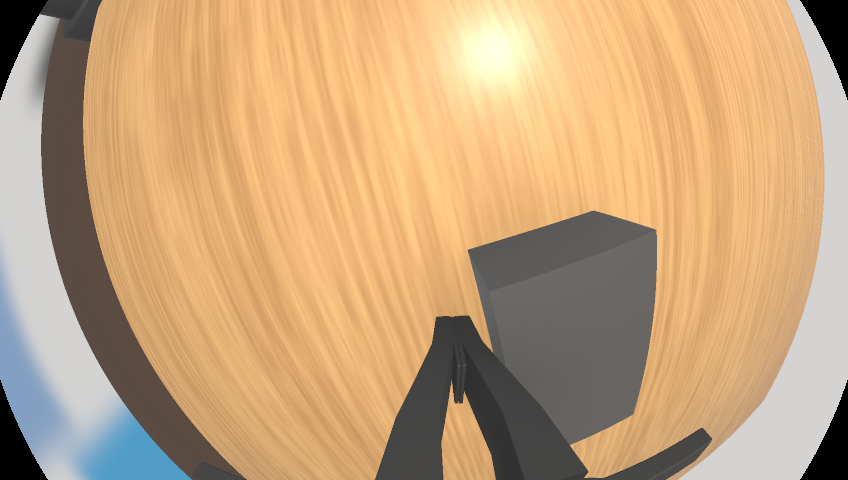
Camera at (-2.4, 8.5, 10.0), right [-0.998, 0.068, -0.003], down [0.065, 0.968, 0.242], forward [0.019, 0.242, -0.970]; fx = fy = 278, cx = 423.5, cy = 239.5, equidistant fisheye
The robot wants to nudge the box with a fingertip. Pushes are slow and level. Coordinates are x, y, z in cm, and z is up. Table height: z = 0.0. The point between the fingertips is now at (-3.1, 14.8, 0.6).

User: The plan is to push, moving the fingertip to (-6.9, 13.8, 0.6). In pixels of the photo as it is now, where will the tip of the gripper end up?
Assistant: (544, 303)

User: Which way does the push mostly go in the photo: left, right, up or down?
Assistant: right

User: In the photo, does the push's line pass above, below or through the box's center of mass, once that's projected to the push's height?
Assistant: Above it

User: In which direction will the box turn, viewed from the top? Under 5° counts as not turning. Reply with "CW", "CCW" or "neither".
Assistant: CW

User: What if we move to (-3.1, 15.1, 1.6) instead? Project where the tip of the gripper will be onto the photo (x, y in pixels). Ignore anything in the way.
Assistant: (454, 356)

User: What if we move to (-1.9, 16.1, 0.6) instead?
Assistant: (424, 361)

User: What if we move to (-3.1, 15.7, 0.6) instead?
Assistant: (452, 352)

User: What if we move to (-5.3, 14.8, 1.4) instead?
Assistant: (510, 340)

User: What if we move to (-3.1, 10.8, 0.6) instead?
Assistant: (448, 238)
